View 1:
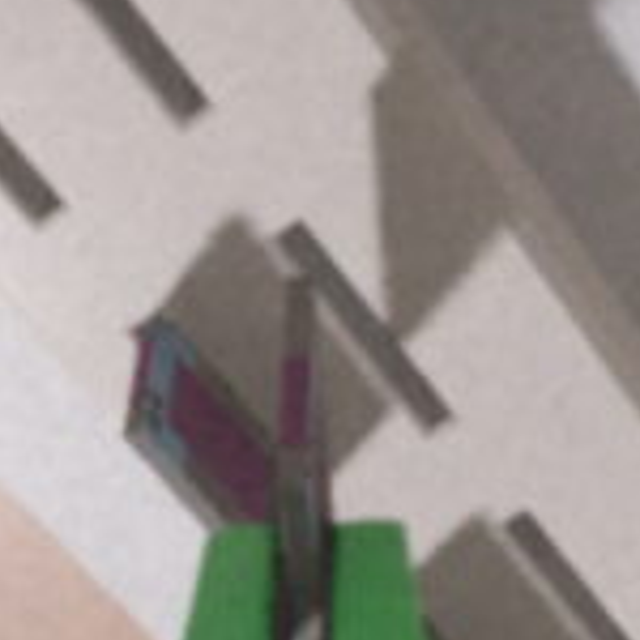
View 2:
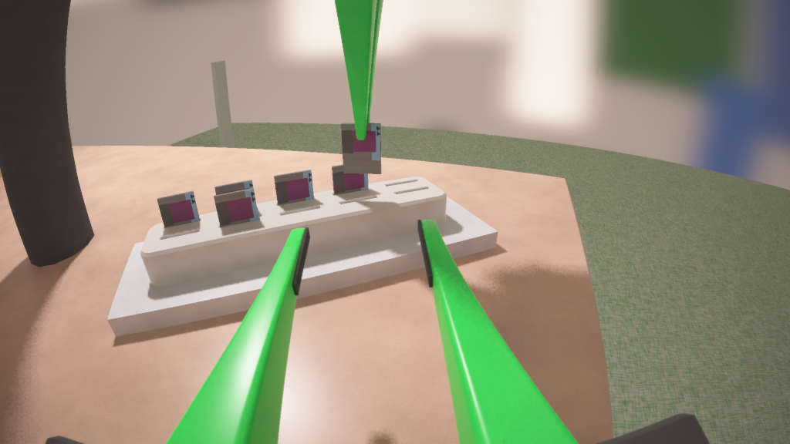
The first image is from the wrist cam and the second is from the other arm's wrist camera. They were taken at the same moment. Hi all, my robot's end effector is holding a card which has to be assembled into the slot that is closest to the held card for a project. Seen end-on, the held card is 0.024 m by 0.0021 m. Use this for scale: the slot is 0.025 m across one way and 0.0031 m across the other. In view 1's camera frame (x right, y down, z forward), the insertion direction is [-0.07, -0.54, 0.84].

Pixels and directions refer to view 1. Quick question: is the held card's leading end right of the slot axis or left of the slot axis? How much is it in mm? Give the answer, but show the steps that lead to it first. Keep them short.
Leading end at (312, 403), slot at (367, 331)
Gap along the axis ≈ 16.0 mm
Pushed straight in, it lands at (312, 317)
Its miss has a component of 55.4 px left
Scale that way ≈ 10.89 px/mm
Offset = 55.4 / 10.89 = 5.1 mm
So: Left, 5.1 mm

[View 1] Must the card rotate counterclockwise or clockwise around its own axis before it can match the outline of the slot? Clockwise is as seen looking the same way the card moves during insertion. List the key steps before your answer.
Across its leading end, its midline runs from (299, 404) to (324, 402)
Matched to the slot, that would run from (302, 409) to (322, 397)
So it's rolled about 31° clockwise
So: Counterclockwise

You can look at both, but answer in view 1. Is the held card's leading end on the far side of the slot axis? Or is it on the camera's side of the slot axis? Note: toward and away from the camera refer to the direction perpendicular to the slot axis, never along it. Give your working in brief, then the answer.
View 1: leading end at (312, 403), slot at (367, 331)
View 2: leading end at (362, 173), slot at (359, 199)
Let g be the gap along the axis, d the offset away from view 1's camera, and s the offset to the right in view 1
s ≈ -5.1 mm
In view 1 it looks 5.8 mm out along the axis: 0.46 g + 0.89 d + 0.03 s = 5.8
In view 2 it looks 16.5 mm out along the axis: 0.92 g + 0.11 d - 0.37 s = 16.5
Solving: g = 16.1 mm, d = -1.6 mm
So: Camera's side
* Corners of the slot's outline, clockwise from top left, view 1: (272, 238), (301, 219), (456, 418), (429, 435)
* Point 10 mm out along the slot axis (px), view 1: (370, 383)
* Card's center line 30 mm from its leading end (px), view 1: (308, 610)
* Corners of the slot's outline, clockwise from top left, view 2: (339, 202), (376, 195), (378, 197), (340, 204)
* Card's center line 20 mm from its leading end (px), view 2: (361, 142)
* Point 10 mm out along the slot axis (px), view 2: (358, 184)
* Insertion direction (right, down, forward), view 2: [0.01, 0.89, 0.45]
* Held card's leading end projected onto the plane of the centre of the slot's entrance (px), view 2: (363, 196)
